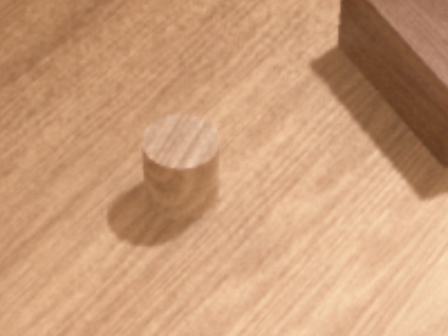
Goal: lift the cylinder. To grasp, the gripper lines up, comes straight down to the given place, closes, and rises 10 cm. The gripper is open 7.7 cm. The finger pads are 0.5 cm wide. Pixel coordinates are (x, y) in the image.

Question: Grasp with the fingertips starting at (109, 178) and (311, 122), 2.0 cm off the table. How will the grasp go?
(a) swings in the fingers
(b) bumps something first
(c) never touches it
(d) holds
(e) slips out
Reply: d
